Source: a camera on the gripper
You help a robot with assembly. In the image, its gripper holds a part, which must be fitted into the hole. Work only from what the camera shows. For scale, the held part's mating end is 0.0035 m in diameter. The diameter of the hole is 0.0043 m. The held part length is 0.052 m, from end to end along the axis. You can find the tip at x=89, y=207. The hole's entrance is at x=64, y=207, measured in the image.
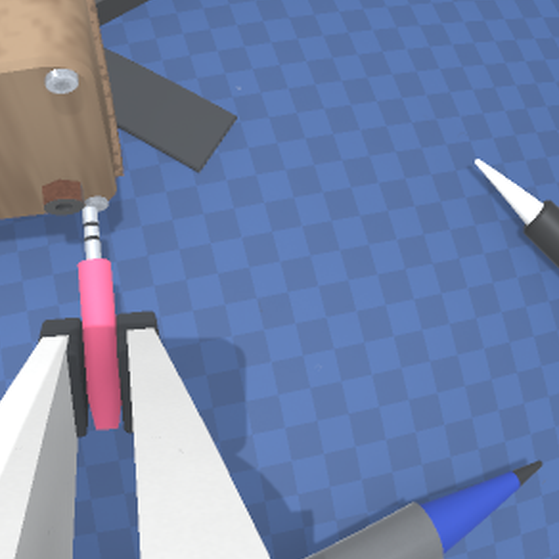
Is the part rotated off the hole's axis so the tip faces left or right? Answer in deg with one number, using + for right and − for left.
0
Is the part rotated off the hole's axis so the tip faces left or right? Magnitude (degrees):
0°
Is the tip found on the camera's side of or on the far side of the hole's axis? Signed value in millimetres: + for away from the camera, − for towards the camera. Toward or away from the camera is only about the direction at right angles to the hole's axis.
1.0
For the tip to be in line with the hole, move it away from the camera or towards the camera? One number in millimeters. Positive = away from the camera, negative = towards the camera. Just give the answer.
-1.0
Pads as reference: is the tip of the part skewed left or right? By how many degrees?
0°
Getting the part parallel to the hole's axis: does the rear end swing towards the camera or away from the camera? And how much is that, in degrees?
1° towards
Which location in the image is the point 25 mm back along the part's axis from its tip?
x=98, y=310
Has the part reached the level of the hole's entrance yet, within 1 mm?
Yes
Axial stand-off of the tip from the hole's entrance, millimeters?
0.2 mm
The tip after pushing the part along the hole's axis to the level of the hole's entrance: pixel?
x=89, y=206
